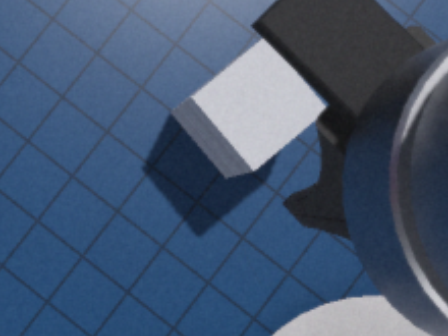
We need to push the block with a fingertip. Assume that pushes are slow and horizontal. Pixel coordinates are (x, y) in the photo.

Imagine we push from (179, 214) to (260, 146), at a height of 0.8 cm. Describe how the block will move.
It slides, and turns counterclockwise by about 35° (seen from above).
